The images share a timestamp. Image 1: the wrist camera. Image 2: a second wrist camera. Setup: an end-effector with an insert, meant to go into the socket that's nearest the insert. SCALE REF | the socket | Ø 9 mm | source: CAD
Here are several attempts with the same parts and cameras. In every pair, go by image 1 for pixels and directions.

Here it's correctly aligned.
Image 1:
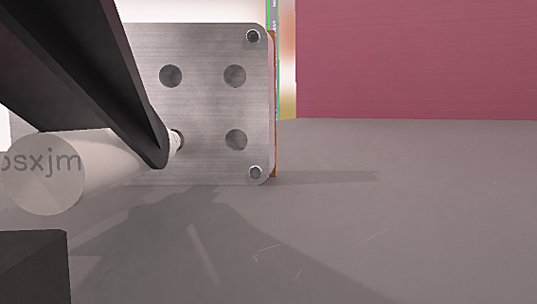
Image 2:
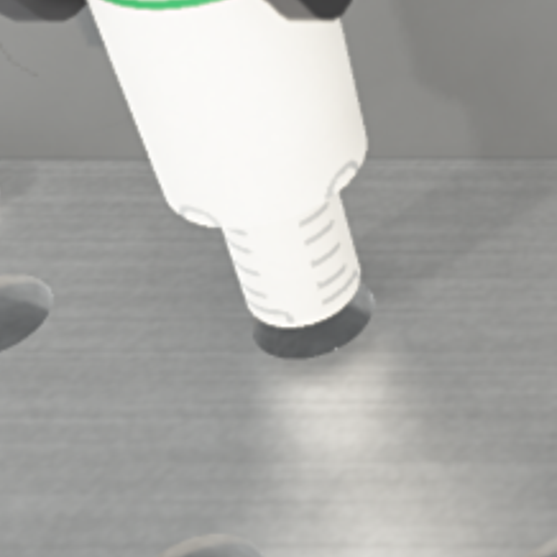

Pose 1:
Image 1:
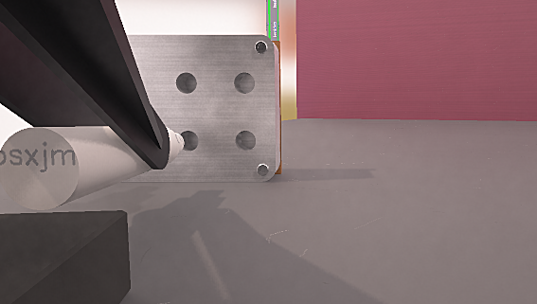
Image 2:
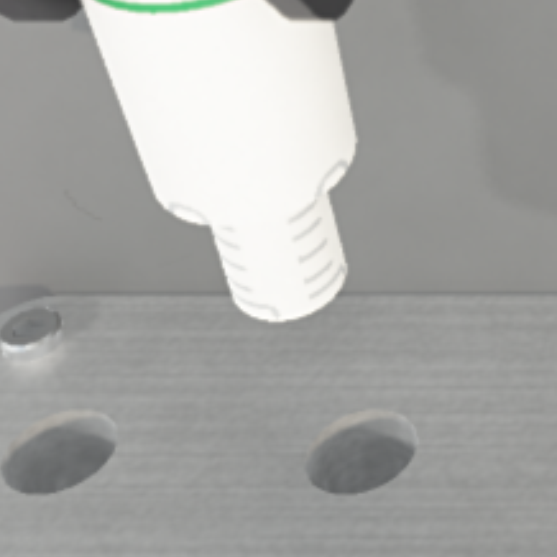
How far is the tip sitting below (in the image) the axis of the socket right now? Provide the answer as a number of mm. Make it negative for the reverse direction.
-0.9
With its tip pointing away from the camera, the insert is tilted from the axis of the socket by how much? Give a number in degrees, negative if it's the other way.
-1
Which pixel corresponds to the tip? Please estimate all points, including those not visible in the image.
[173, 142]

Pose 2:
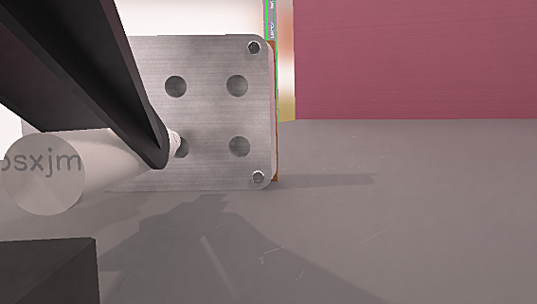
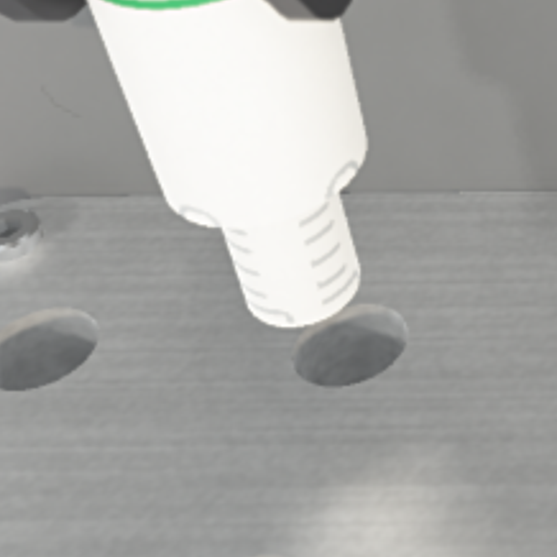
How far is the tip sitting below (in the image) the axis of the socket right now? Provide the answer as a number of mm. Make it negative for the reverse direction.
-3.6
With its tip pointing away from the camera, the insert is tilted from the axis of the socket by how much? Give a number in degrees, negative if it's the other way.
0
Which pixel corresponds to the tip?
[170, 141]
